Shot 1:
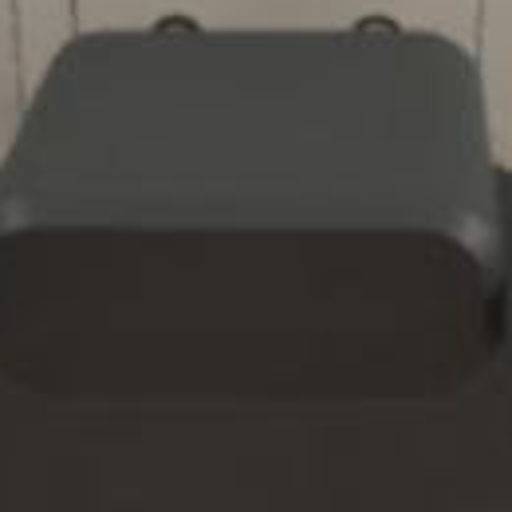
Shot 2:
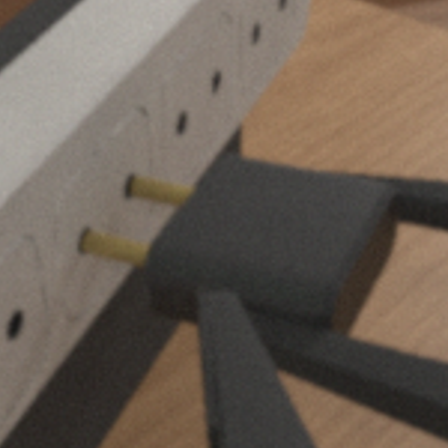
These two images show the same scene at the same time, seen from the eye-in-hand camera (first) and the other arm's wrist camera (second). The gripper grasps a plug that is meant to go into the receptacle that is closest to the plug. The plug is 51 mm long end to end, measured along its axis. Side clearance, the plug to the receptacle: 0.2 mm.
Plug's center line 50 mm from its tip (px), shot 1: [230, 306]
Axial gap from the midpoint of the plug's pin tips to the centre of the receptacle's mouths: 0.6 mm
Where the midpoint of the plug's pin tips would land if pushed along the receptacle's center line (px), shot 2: [108, 212]

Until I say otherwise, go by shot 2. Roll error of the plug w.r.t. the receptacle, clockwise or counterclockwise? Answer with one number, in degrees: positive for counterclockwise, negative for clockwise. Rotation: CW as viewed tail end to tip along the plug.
1
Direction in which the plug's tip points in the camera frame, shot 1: [0.00, -0.36, 0.93]
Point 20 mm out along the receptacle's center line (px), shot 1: [270, 138]
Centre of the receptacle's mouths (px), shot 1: [276, 41]
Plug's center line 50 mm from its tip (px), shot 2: [360, 269]

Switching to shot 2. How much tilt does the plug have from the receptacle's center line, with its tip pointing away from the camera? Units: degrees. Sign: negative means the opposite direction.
3
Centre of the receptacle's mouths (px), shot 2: [108, 212]
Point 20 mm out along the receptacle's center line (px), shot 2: [203, 235]
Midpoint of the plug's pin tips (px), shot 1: [275, 42]
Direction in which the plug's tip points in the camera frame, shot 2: [-0.88, -0.19, 0.43]
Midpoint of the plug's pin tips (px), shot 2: [110, 213]
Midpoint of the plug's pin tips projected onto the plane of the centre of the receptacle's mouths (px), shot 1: [275, 40]
